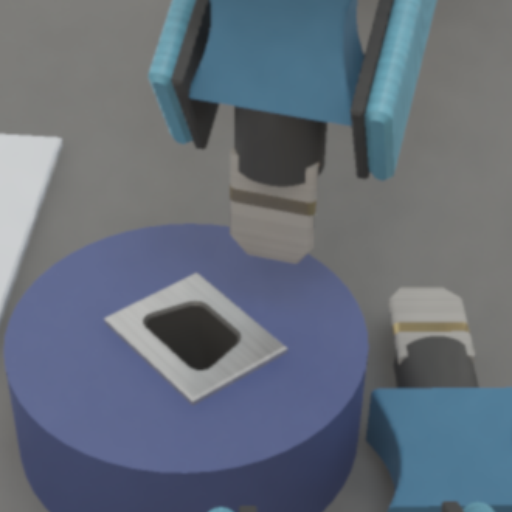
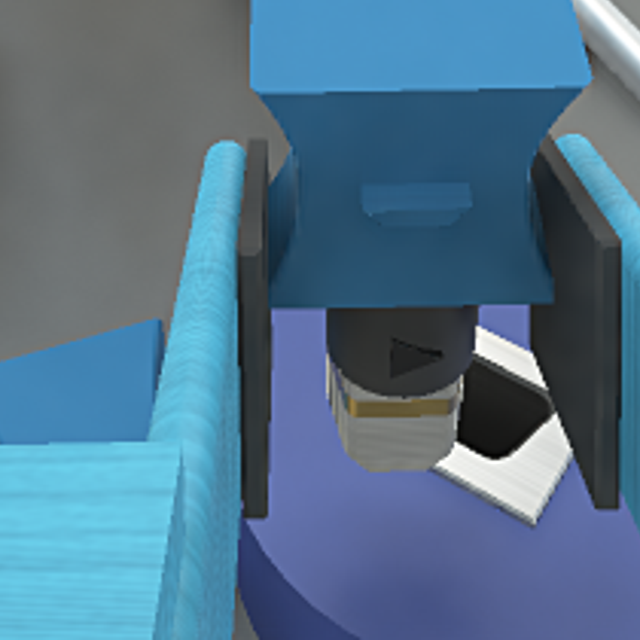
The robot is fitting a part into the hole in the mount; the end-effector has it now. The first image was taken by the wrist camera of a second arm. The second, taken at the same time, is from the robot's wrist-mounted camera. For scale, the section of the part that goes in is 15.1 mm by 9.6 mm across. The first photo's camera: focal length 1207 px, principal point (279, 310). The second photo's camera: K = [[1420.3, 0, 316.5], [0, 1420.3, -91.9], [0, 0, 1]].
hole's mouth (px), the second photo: (474, 400)
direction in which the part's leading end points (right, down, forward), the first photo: [-0.03, 0.75, 0.67]
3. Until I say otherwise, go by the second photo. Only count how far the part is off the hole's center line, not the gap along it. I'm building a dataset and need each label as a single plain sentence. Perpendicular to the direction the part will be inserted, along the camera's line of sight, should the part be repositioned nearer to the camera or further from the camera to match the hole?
It should be repositioned further from the camera.
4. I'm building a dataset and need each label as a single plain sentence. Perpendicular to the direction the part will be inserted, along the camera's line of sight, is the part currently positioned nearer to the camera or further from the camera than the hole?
It is positioned nearer to the camera.
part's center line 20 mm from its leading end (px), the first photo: (279, 156)
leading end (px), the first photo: (276, 248)
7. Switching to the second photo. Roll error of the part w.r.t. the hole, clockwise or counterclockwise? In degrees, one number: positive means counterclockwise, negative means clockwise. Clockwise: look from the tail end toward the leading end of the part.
+34
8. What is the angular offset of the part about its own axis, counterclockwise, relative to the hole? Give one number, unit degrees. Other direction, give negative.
+34
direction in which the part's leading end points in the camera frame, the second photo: [0.00, 0.81, 0.58]
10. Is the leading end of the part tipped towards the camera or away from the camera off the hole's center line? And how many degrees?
0°
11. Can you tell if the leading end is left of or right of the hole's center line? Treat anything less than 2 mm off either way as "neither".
left
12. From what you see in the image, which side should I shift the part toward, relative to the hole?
The right
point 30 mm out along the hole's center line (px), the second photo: (490, 236)
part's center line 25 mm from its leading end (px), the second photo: (402, 299)
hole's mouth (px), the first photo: (194, 331)
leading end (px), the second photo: (395, 446)
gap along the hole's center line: 11.4 mm
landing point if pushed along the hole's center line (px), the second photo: (392, 504)
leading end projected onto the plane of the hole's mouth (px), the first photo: (274, 296)
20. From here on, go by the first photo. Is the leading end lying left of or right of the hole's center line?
right
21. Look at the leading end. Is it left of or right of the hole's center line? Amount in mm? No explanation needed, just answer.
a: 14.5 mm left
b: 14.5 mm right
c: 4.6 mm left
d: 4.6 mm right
b
